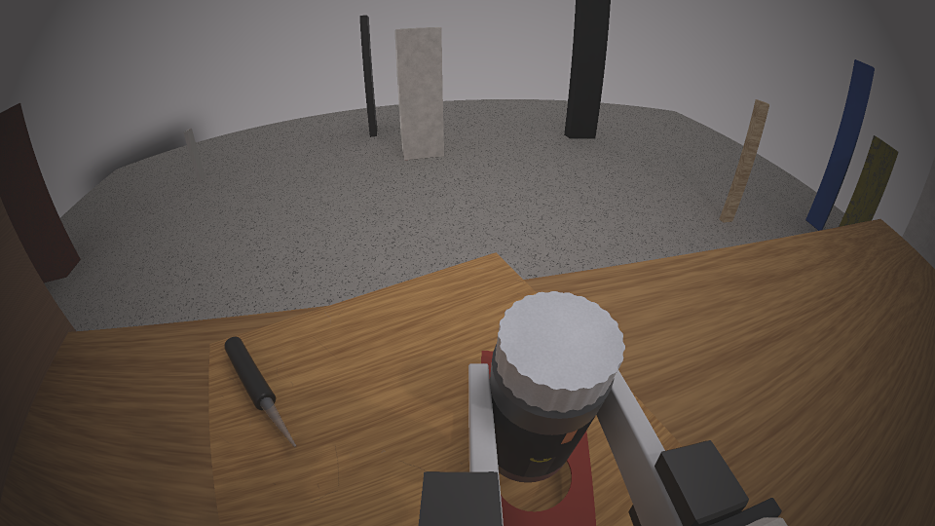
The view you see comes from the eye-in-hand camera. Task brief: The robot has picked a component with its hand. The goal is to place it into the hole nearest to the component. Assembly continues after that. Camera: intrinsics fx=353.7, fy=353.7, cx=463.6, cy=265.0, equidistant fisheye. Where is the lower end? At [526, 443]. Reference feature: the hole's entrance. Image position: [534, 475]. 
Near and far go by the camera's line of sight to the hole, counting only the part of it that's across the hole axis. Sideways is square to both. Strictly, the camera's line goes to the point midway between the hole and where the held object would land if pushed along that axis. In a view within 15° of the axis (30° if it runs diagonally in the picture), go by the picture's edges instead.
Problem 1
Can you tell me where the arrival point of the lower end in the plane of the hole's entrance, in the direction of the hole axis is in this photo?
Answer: [515, 472]
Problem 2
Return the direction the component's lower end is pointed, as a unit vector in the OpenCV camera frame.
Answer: [0.00, 0.79, 0.62]
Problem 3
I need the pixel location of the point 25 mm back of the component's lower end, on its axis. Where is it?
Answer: [535, 420]
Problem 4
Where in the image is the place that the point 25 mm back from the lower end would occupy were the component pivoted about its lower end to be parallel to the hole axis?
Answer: [535, 420]
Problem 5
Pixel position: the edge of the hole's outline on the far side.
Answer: [547, 444]
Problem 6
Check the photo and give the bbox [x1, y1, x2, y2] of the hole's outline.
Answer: [495, 442, 571, 511]
